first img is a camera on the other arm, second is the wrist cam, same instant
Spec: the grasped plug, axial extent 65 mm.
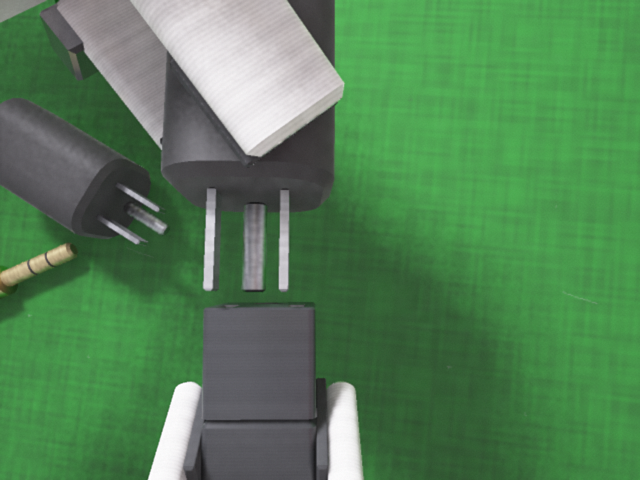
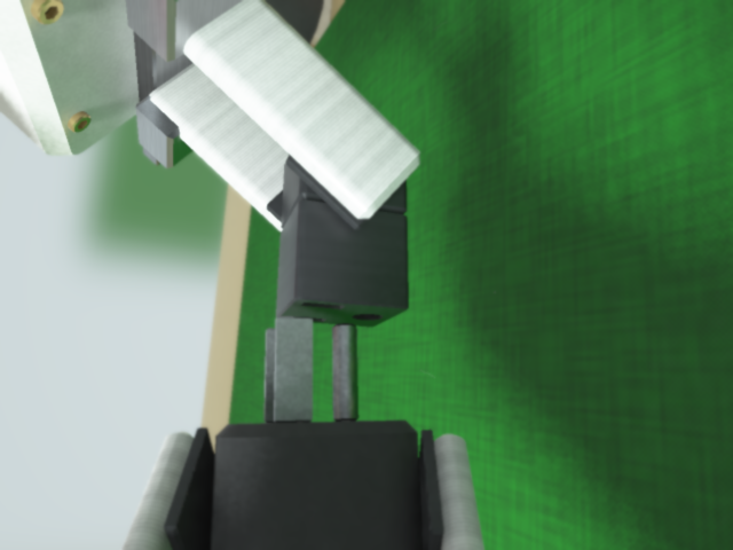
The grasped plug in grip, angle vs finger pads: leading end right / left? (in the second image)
Left
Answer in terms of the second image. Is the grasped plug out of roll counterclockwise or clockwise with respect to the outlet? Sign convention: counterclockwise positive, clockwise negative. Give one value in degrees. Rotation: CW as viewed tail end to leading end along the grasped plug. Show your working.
Across its leading end, its midline runs from [271, 322] to [356, 325]
Matched to the outlet, that would run from [271, 322] to [355, 325]
So it's rolled about 2° counterclockwise
Answer: 2
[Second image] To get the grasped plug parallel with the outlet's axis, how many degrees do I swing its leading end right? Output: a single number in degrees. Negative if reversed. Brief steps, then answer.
Leading end at [314, 324]
30 mm back along its center line: [314, 493]
If it were straight, that would be at [309, 493]
The difference has a component of 5.5 px right
At about 5.74 px/mm, that's 5.5 / 5.74 = 1.0 mm
Its tail end leans asin(1.0 / 30) = 2° that way, so its leading end points left
Answer: 2
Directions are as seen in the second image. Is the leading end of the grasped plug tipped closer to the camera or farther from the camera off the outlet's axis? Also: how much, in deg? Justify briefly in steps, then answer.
If it were straight, the grasped plug would be seen about 79° from end-on
It's seen about 80° from end-on
Its tail end leans 80 - 79 = 1° farther from the camera, so its leading end points closer to the camera
Answer: 1° closer
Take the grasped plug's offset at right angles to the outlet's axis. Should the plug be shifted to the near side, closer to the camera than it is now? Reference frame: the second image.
No
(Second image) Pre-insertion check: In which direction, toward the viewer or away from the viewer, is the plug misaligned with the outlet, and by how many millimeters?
Toward the viewer, 3.6 mm
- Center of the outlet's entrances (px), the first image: [265, 304]
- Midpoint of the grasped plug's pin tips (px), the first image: [250, 291]
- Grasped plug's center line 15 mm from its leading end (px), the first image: [252, 212]
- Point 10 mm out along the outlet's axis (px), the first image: [265, 254]
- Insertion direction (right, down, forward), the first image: [0.01, 1.00, -0.09]
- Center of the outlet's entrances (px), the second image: [339, 314]
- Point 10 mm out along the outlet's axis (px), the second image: [338, 365]
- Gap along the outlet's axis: 2.7 mm
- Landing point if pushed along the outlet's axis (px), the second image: [315, 310]
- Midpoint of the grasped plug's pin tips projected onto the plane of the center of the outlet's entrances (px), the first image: [250, 306]
